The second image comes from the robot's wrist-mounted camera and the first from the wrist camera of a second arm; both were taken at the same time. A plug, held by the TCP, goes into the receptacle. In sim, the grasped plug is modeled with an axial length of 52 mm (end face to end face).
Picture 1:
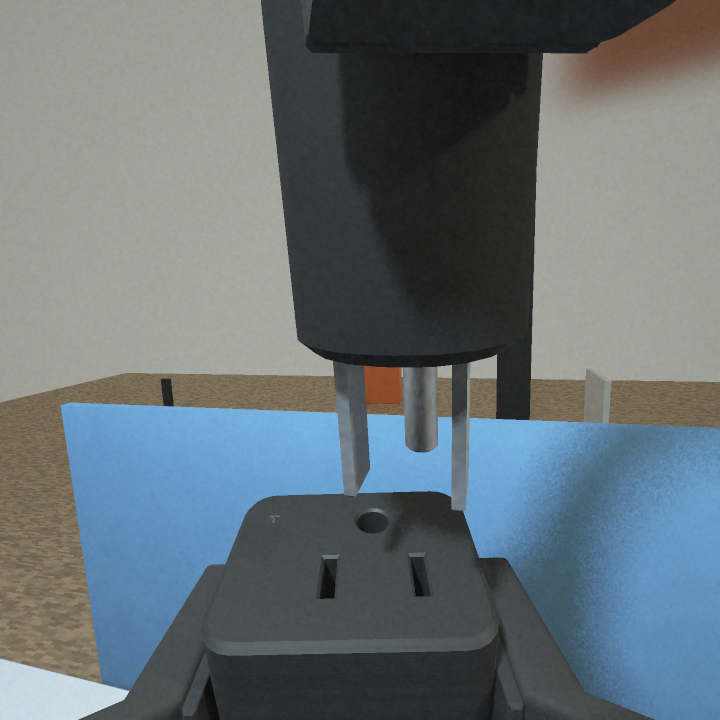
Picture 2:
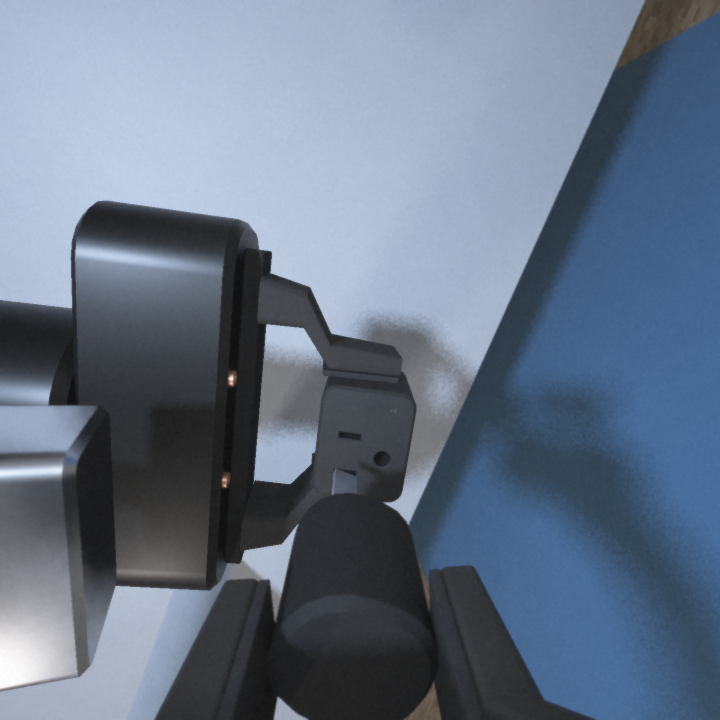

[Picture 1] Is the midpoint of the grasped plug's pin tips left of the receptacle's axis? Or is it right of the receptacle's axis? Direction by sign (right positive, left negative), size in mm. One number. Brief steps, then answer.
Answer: Tip at (414, 467), receptacle at (373, 547)
Gap along the axis ≈ 15.1 mm
Pushed straight in, it lands at (414, 557)
Its miss has a component of 40.8 px right
Scale that way ≈ 6.77 px/mm
Offset = 40.8 / 6.77 = 6.0 mm
Answer: 6.0

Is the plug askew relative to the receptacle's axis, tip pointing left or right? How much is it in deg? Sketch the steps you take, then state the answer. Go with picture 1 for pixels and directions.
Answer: Tip at (414, 467)
30 mm back along its center line: (408, 233)
If it were straight, that would be at (415, 233)
The difference has a component of 6.3 px left
At about 8.99 px/mm, that's 6.3 / 8.99 = 0.7 mm
Its back end leans asin(0.7 / 30) = 1° that way, so its tip points right
Answer: right, 1°

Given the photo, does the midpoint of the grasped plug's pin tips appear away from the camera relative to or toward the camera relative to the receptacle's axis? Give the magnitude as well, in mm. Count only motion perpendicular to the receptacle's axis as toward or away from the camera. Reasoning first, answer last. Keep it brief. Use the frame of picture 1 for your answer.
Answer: Picture 1: tip at (414, 467), receptacle at (373, 547)
Picture 2: tip at (352, 499), receptacle at (363, 457)
Let g be the gap along the axis, d the offset away from picture 1's camera, and s the offset to the right in picture 1
s ≈ 6.0 mm
In picture 1 it looks 9.6 mm out along the axis: 0.73 g + 0.68 d - 0.04 s = 9.6
In picture 2 it looks -3.0 mm across the axis (right is positive): 0.98 d - 0.18 s = -3.0
Solving: g = 15.3 mm, d = -2.0 mm
Answer: toward, 2.0 mm

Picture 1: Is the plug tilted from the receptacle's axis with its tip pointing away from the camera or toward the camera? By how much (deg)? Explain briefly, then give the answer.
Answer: Tip at (414, 467)
30 mm back along its center line: (408, 233)
If it were straight, that would be at (415, 233)
The difference has a component of 0.5 px away from the camera
At about 0.56 px/mm, that's 0.5 / 0.56 = 0.9 mm
Its back end leans asin(0.9 / 30) = 2° that way, so its tip points toward the camera
Answer: toward, 2°

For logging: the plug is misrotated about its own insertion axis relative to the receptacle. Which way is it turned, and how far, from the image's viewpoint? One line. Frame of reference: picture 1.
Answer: clockwise 16 degrees

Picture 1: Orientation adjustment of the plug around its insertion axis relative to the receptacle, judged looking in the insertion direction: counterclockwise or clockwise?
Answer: counterclockwise
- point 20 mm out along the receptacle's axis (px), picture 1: (369, 428)
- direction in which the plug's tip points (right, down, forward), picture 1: [0.06, 0.96, 0.29]
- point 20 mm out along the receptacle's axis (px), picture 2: (363, 491)
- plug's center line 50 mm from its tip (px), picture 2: (353, 664)
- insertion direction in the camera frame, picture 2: [0.01, -0.23, 0.97]
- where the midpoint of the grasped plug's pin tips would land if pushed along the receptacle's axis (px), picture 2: (354, 473)
